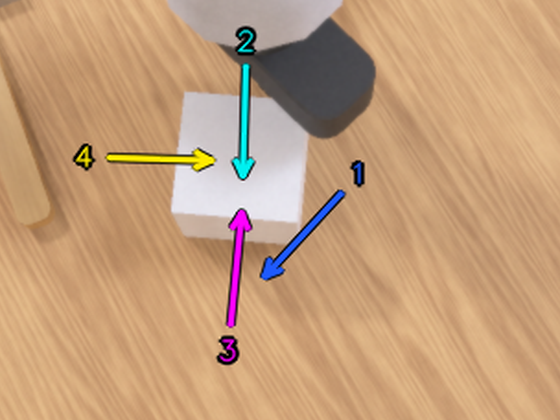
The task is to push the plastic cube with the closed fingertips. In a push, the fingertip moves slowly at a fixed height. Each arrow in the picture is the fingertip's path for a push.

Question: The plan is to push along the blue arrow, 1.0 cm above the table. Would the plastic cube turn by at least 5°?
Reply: Yes
